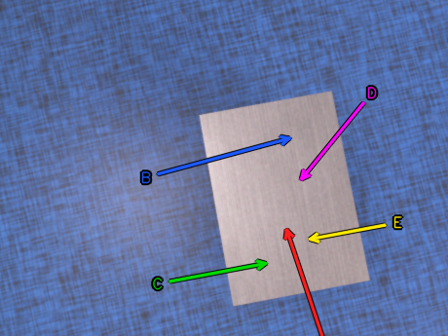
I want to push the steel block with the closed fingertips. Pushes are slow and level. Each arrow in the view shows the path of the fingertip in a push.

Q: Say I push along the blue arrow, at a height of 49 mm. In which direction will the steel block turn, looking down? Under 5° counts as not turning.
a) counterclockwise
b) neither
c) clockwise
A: c
